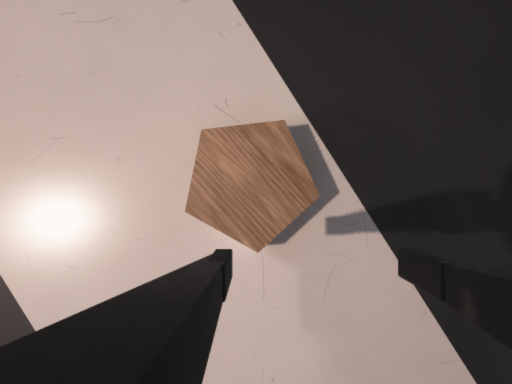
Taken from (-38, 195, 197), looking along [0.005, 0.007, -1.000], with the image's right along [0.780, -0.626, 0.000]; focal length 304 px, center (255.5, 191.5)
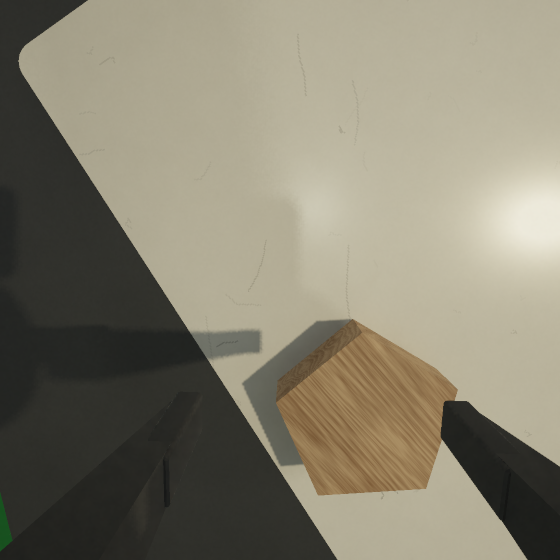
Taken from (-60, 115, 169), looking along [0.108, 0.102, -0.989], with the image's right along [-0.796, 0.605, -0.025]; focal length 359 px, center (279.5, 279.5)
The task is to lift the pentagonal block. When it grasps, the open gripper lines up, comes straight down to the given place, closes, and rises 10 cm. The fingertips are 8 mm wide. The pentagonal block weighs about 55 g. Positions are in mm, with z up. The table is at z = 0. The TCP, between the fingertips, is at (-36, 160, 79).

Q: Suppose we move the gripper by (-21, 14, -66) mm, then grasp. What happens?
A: It slips out as the fingers close.

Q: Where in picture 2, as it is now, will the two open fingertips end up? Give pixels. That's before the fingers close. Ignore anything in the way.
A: (292, 334) and (435, 338)

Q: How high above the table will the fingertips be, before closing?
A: 12 mm

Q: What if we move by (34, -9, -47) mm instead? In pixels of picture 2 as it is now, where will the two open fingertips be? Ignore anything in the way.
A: (153, 382) and (310, 387)

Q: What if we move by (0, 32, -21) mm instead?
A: (276, 451) and (468, 458)

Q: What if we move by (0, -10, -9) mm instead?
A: (187, 369) and (408, 376)

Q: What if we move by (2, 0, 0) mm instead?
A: (196, 415) and (434, 423)

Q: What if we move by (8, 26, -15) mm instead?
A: (244, 463) and (444, 470)

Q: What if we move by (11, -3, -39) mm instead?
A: (199, 370) and (368, 375)

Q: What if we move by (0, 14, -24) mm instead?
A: (244, 405) and (433, 411)
